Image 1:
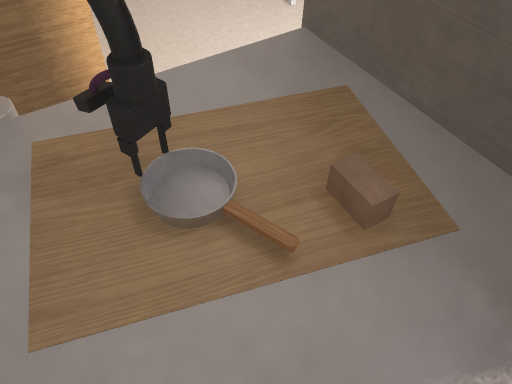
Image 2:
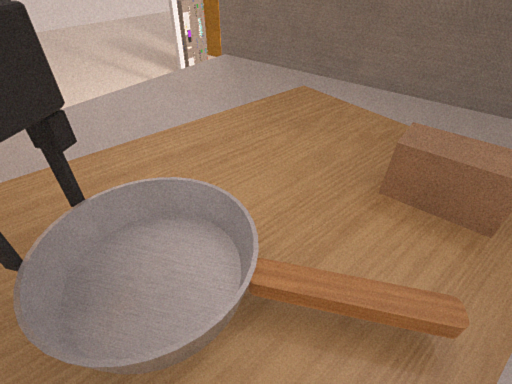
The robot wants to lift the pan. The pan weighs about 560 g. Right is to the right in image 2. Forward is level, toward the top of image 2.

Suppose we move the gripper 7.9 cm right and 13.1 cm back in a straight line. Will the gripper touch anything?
Yes.
